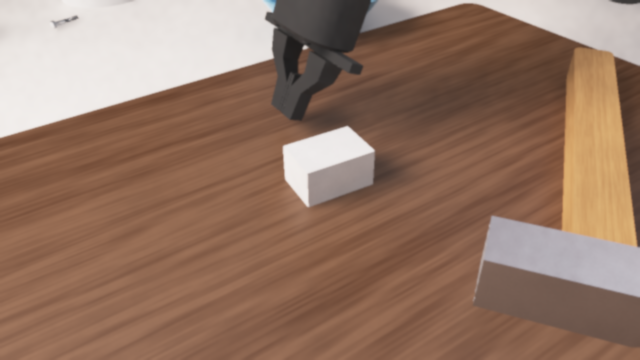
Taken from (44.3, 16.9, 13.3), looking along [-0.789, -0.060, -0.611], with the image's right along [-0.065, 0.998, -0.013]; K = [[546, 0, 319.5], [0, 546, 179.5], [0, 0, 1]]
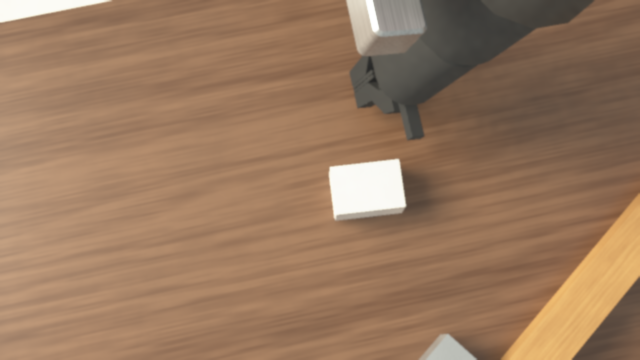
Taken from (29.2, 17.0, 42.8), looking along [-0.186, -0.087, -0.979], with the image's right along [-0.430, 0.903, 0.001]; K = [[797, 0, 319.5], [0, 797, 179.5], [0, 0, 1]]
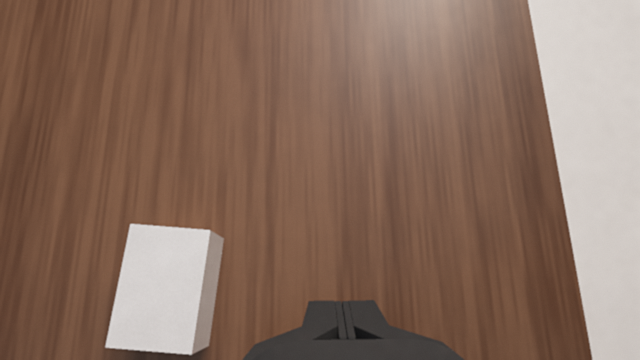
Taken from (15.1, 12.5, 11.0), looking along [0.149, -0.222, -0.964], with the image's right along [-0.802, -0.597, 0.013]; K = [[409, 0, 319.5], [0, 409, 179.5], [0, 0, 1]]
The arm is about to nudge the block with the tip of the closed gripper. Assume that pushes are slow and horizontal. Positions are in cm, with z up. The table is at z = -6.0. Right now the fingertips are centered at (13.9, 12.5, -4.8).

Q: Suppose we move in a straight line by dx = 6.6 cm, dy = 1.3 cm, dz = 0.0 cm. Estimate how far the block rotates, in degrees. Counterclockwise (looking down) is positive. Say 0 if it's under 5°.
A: 35
